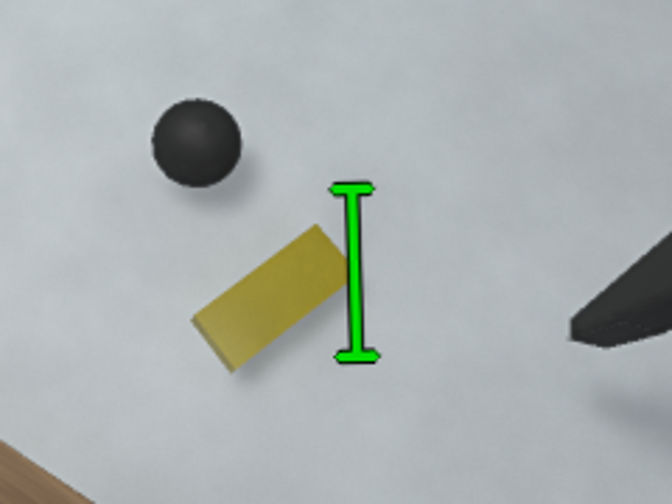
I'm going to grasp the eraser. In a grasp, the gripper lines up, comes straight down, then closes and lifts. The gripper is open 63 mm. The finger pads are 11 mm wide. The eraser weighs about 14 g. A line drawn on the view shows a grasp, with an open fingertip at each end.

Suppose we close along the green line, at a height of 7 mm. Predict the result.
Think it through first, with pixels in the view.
Open fingertips: (356, 356) and (352, 189)
Way in: clear.
The fingers overlap it by 5 mm from their tips.
They only catch its edge, so the first finger pushes it aside.
Answer: A finger catches its edge, and pushes it aside.
